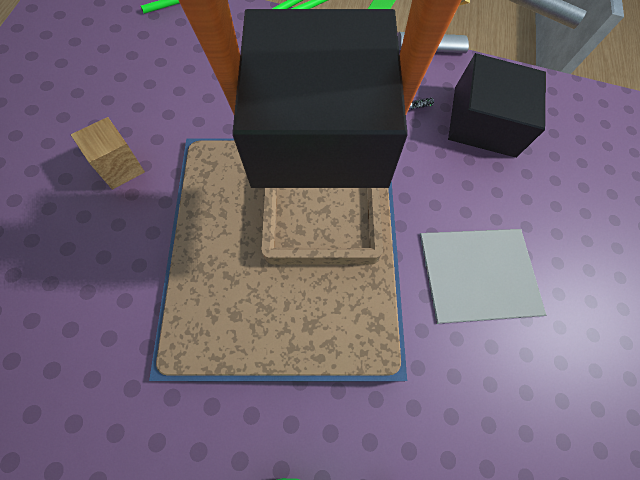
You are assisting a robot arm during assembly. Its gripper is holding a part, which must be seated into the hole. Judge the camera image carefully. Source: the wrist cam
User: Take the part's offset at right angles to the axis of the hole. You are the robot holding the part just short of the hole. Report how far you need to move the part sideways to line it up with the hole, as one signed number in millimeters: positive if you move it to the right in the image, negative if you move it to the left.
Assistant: +1.3 mm
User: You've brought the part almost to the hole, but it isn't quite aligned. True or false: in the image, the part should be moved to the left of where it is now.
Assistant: False
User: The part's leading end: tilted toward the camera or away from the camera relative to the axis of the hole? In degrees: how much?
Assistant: 0°
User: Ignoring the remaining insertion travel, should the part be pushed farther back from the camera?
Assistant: Yes.
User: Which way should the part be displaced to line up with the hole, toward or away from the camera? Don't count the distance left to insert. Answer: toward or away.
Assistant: away
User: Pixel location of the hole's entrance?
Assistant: (322, 202)
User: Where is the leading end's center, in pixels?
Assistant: (319, 132)
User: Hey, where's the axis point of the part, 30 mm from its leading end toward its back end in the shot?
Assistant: (319, 72)
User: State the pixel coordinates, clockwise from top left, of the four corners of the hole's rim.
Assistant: (277, 162), (366, 162), (371, 246), (273, 246)
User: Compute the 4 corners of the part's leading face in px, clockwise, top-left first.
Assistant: (261, 83), (378, 83), (386, 187), (253, 187)
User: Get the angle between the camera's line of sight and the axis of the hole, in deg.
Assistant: 27°
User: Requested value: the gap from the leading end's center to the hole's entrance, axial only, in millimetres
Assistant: 65.8 mm
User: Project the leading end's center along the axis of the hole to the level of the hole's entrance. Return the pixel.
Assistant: (319, 207)
